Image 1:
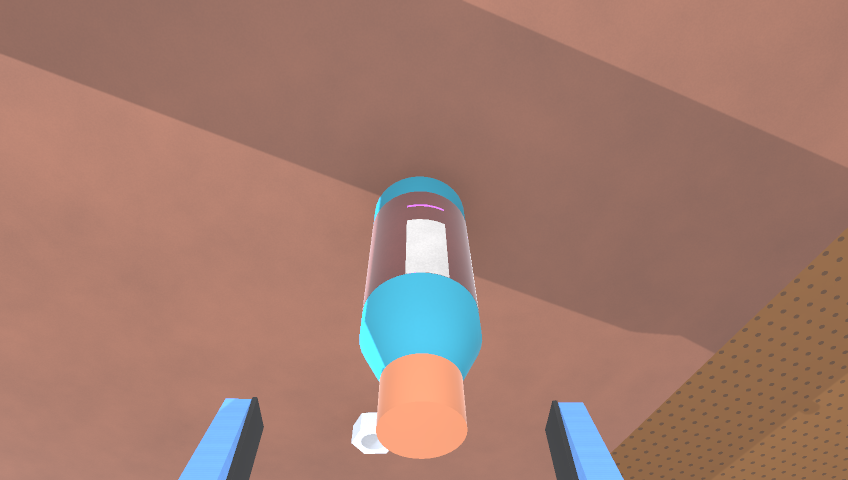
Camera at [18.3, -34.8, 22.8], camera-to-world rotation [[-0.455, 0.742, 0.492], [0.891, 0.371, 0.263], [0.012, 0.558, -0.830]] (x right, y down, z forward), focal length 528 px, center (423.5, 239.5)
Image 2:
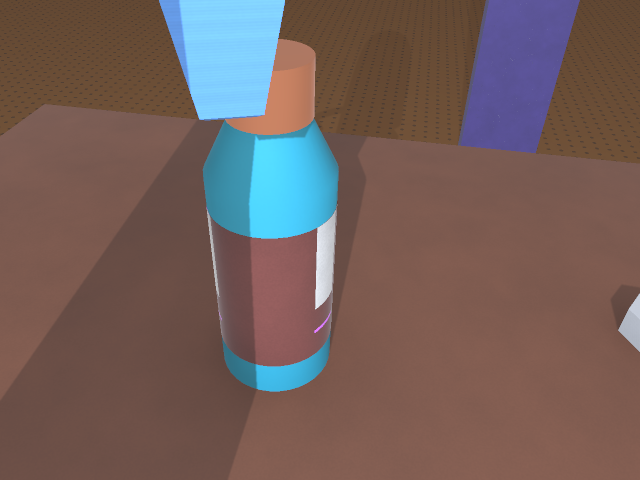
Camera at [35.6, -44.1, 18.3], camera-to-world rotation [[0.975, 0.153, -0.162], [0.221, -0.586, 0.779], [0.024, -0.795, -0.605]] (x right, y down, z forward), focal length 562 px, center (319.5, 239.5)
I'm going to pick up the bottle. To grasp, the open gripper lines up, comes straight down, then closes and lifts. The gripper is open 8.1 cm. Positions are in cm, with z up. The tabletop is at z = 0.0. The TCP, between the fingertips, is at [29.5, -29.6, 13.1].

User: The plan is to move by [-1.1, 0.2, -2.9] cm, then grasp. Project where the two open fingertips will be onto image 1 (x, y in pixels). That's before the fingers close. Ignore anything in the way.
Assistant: [299, 316] and [553, 320]

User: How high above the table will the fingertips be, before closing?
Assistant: 10.3 cm

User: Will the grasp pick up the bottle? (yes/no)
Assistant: no

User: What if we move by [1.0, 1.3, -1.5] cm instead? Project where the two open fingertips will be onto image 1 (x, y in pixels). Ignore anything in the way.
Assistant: [303, 402] and [555, 405]

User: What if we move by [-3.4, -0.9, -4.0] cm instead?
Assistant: [298, 231] and [559, 236]

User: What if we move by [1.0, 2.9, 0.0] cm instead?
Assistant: [342, 458] and [606, 460]

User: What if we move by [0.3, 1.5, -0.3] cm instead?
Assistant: [310, 425] and [582, 427]

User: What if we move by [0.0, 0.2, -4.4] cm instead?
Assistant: [298, 309] and [528, 313]

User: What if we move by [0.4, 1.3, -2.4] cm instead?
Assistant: [314, 370] and [559, 373]

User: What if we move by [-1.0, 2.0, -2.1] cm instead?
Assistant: [347, 356] and [602, 360]
